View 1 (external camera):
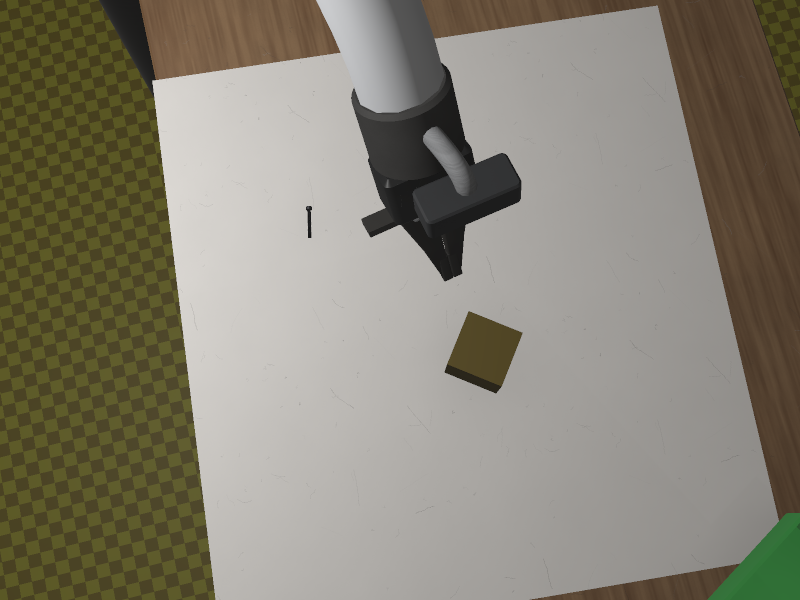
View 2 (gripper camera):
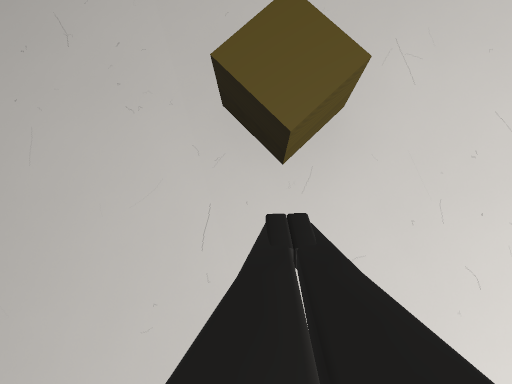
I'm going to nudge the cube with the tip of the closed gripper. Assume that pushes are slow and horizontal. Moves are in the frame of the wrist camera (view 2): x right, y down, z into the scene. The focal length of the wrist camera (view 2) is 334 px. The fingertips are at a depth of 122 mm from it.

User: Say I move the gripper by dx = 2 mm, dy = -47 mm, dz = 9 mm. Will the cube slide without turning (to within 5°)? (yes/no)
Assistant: yes

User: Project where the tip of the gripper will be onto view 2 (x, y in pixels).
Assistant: (289, 101)

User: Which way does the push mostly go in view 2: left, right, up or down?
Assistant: up

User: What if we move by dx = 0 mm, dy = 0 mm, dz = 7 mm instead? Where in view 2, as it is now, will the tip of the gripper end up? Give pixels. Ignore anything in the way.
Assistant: (285, 220)

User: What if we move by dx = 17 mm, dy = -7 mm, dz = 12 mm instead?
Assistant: (326, 201)

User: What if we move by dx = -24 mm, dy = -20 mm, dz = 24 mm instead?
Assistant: (227, 170)

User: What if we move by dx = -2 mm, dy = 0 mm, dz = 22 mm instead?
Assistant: (276, 217)

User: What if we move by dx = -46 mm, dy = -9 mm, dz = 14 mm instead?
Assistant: (171, 195)

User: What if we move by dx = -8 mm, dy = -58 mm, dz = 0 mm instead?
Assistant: (263, 63)
